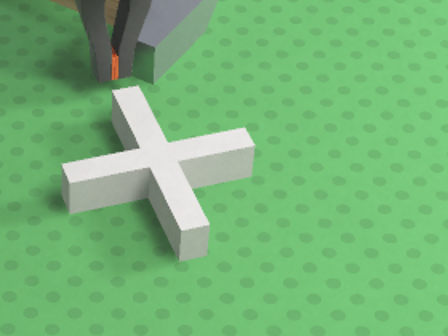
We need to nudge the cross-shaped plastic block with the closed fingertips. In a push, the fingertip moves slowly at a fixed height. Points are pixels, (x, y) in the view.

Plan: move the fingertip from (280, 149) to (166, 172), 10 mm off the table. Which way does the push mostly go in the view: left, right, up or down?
left

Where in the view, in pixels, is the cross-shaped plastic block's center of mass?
(158, 170)

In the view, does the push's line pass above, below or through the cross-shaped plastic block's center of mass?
Through it

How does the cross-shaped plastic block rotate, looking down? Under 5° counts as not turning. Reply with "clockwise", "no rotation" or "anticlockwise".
no rotation
